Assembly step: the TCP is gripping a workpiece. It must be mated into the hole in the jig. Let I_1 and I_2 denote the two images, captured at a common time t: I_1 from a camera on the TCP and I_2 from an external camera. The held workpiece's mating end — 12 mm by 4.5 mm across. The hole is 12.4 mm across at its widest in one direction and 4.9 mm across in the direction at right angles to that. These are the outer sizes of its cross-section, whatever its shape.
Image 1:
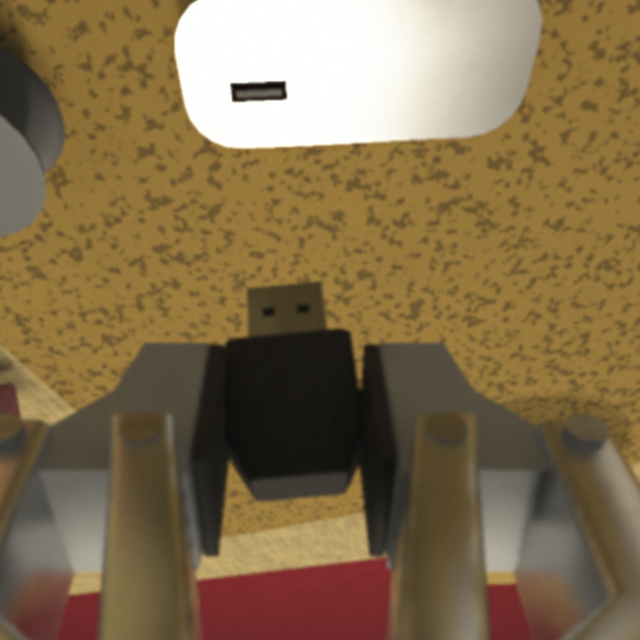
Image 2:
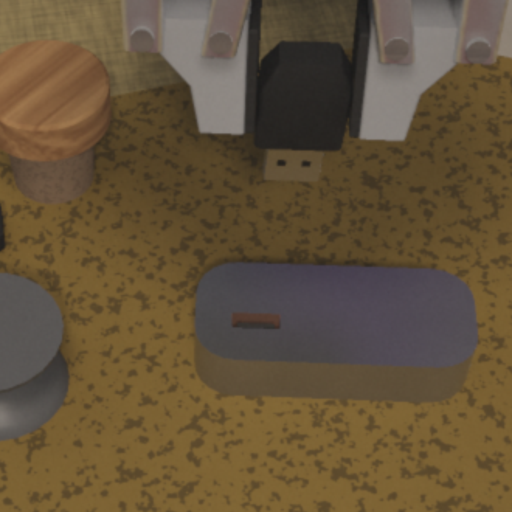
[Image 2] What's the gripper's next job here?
Tilt the workpiece's back end 2 degrees to the left, pivoting on its tip. Shift the workpiece 4.9 mm to the left and 3.0 mm further from the camera. Then push it straight in.
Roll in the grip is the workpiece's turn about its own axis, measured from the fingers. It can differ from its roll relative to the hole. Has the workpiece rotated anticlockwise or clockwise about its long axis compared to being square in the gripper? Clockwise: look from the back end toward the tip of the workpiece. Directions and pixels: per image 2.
Anticlockwise
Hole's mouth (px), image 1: [258, 91]
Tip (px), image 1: [285, 293]
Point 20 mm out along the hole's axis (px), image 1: [257, 146]
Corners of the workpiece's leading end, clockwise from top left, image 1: [246, 286], [321, 279], [322, 299], [249, 306]
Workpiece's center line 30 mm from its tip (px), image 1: [297, 457]
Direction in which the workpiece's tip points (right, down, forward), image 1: [-0.06, -0.81, 0.59]
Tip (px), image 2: [290, 173]
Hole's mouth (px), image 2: [256, 320]
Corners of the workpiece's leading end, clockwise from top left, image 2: [262, 165], [317, 167], [318, 182], [263, 180]
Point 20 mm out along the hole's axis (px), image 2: [260, 270]
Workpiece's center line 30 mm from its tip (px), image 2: [307, 70]
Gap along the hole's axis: 56.5 mm
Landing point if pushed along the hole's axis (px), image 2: [274, 331]
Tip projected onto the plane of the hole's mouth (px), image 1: [282, 105]
